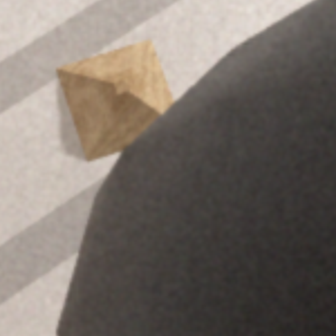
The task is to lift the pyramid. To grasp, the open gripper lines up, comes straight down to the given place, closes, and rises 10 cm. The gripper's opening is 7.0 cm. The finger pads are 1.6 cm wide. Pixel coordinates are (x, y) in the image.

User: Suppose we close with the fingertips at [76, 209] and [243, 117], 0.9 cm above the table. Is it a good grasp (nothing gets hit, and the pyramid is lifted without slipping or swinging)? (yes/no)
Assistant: no
